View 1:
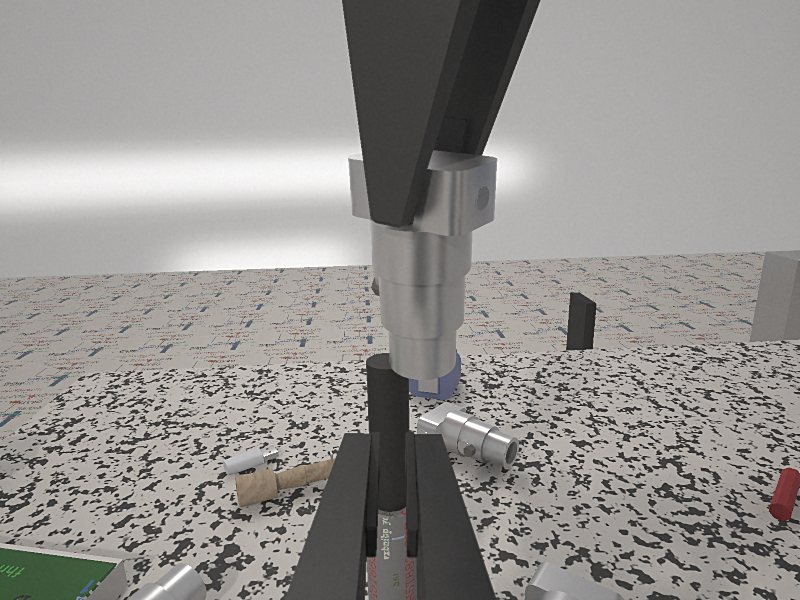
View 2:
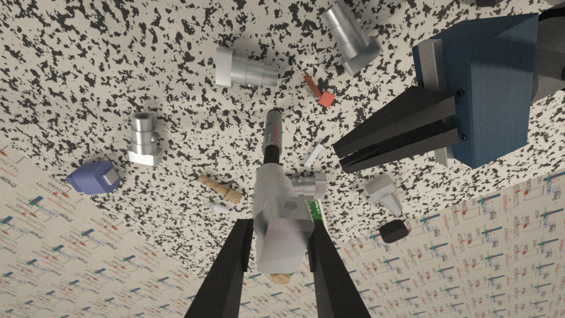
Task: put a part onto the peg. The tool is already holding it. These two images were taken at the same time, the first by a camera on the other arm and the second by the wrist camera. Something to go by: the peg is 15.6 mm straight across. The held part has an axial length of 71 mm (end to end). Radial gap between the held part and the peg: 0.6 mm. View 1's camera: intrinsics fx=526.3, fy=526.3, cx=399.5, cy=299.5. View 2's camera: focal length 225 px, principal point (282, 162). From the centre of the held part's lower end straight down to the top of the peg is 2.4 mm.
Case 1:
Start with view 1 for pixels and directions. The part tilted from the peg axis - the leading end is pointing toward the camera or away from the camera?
away
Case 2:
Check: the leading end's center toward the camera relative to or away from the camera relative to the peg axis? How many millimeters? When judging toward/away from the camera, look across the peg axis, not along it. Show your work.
View 1: leading end at (422, 361), peg at (387, 360)
View 2: leading end at (270, 175), peg at (269, 187)
Let g be the gap along the axis, d the offset away from view 1's camera, and s the offset to the right in view 1
s ≈ 12.7 mm
In view 1 it looks -0.8 mm out along the axis: 0.92 g + 0.38 d - 0.01 s = -0.8
In view 2 it looks -0.1 mm across the axis (right is positive): -0.86 d - 0.51 s = -0.1
Solving: g = 2.3 mm, d = -7.4 mm
So: toward, 7.4 mm
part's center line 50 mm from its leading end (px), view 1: (421, 225)
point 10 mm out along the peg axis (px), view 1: (386, 335)
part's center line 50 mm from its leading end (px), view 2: (279, 220)
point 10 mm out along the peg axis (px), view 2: (269, 195)
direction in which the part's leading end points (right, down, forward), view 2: [-0.15, -0.50, 0.85]
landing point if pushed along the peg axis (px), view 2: (270, 173)
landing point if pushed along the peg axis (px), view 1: (422, 368)
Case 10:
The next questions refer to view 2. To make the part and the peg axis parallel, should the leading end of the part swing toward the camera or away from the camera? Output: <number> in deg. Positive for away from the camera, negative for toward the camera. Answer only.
-4
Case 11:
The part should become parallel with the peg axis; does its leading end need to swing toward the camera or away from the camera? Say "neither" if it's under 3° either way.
toward
